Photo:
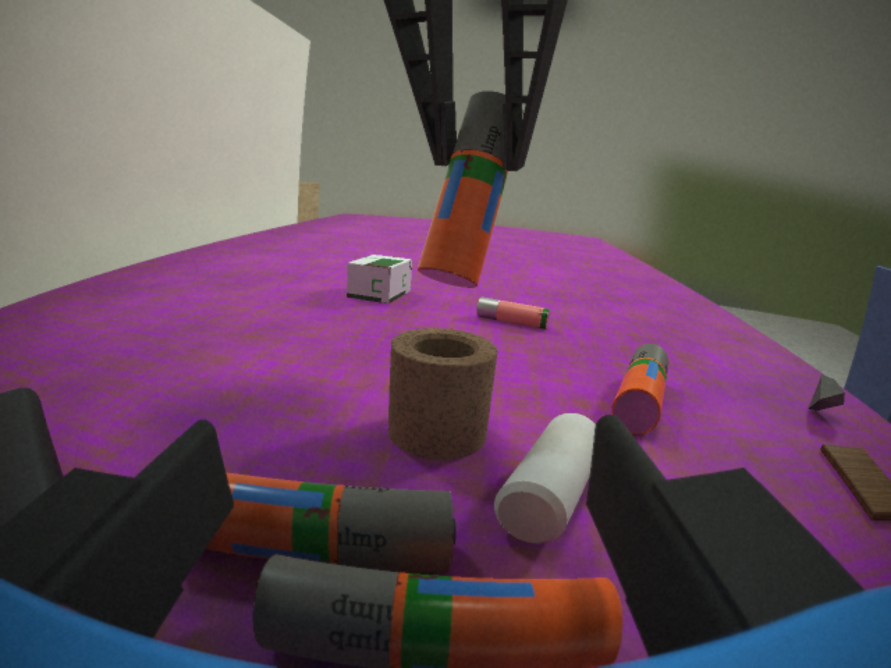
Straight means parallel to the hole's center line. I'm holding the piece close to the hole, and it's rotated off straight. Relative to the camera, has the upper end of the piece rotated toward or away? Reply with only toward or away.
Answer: away

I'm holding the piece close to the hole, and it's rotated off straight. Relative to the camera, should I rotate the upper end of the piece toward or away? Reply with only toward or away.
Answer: toward

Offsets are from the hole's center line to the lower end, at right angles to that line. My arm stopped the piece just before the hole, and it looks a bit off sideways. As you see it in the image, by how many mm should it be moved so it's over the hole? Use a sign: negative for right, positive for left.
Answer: -1.0 mm

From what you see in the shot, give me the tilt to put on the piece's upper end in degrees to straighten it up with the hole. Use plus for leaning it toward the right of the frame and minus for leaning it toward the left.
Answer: -11°
